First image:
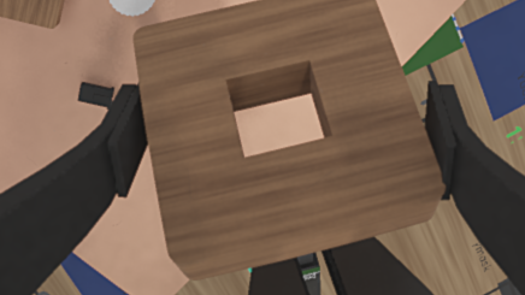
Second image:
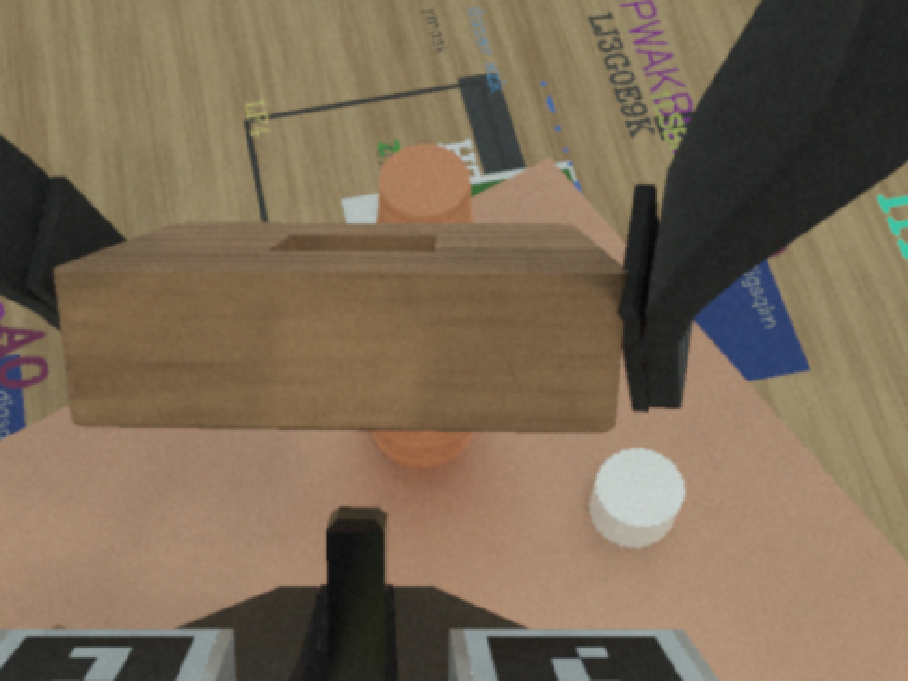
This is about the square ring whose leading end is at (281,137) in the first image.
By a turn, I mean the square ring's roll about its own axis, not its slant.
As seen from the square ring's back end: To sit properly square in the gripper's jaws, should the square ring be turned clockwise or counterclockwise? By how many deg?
clockwise, 15°
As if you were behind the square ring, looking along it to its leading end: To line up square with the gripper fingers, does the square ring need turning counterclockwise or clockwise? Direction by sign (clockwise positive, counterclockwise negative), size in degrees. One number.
15
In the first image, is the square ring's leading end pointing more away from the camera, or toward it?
away
